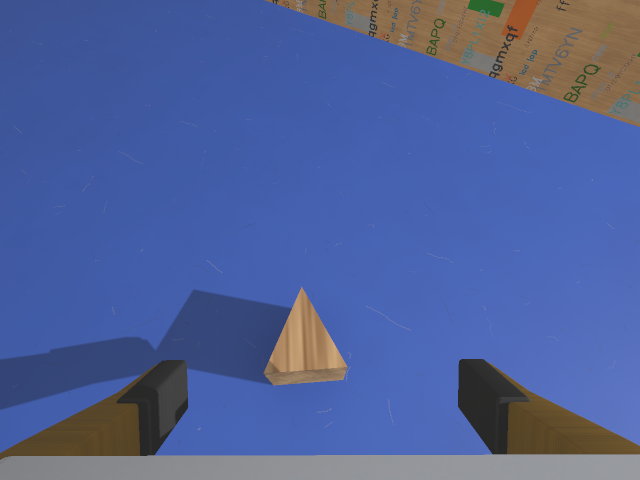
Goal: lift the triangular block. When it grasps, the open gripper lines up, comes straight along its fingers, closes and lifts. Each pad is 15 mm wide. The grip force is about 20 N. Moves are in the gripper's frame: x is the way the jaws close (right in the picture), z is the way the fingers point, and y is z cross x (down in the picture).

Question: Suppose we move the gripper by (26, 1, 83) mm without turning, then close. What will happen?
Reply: A finger hits the triangular block on the way in.
